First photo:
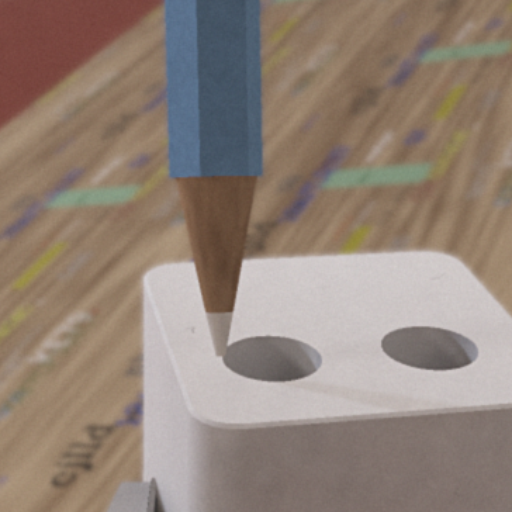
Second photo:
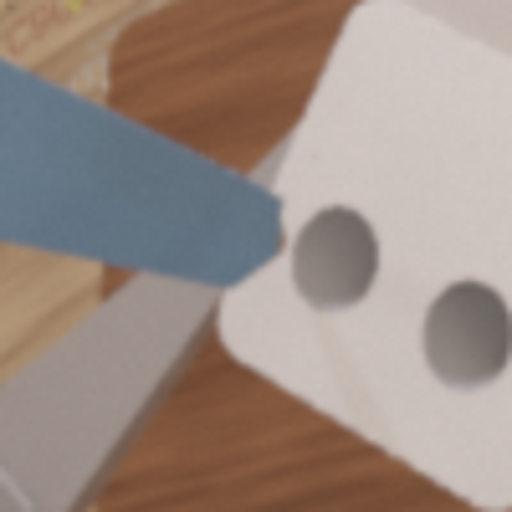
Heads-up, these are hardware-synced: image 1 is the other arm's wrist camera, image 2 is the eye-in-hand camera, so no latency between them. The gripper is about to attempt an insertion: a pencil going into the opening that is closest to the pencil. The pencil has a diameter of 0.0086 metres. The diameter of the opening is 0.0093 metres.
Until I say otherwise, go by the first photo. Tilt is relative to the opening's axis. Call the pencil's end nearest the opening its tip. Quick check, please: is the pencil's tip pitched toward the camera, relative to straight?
Yes

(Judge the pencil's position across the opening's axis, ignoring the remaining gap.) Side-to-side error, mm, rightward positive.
-5 mm

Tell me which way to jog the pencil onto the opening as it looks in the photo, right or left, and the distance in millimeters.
Right, 5 millimeters

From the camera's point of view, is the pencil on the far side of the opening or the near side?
The near side

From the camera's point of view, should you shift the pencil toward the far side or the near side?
The far side

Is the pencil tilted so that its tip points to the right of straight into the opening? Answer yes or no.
yes

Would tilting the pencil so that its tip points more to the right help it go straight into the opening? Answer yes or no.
no

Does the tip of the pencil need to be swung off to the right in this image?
No.
